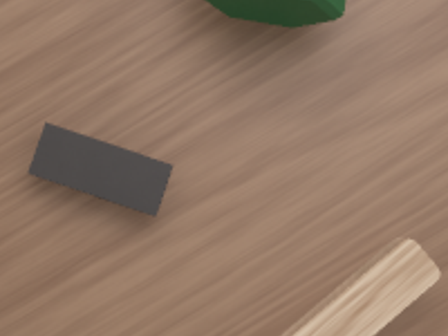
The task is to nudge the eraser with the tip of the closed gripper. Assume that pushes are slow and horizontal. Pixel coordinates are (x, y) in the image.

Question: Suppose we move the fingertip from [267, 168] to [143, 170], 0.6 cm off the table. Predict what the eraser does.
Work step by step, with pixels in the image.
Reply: In the image, it goes mostly left.
The center of mass is at [101, 170].
The push's line passes through the center of mass.
Pushing left, through the center of mass, slides it with almost no turn.
Answer: It slides along with almost no turn.
